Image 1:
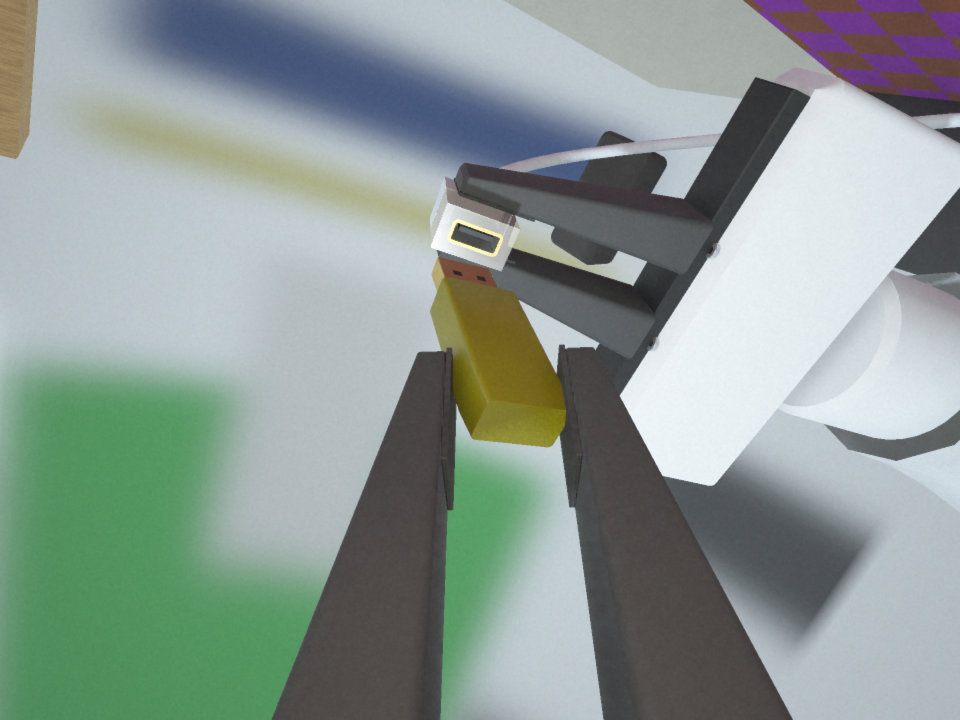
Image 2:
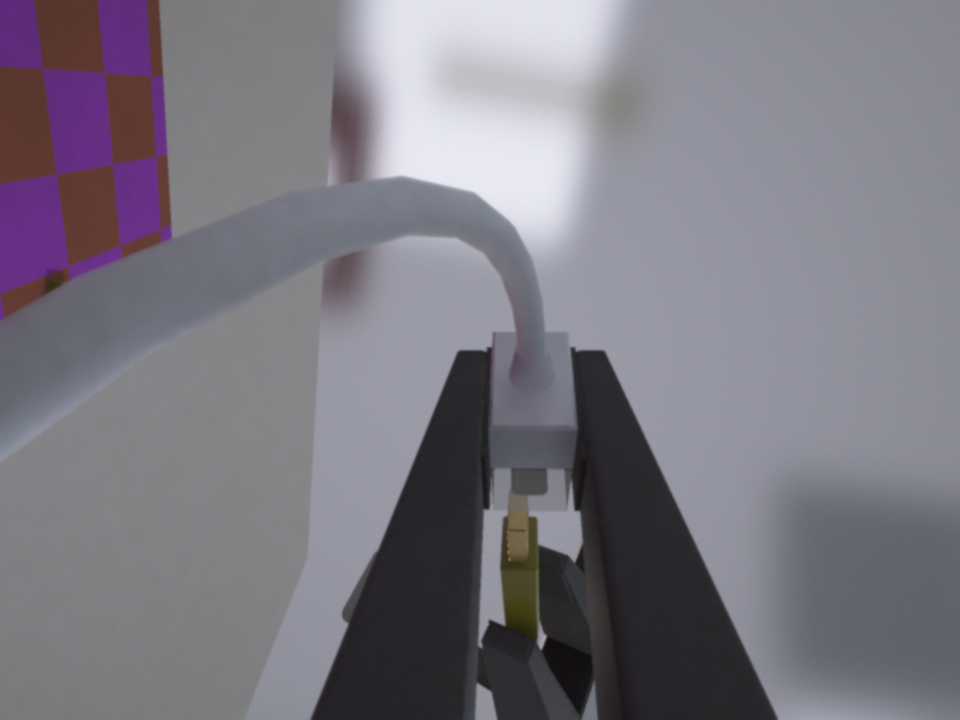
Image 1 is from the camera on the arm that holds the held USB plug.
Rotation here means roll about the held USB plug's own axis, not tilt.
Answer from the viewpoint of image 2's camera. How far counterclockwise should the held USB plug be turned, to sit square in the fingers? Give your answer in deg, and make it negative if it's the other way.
-23
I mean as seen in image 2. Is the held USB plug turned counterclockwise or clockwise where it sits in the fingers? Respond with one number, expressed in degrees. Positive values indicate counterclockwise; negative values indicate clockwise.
23
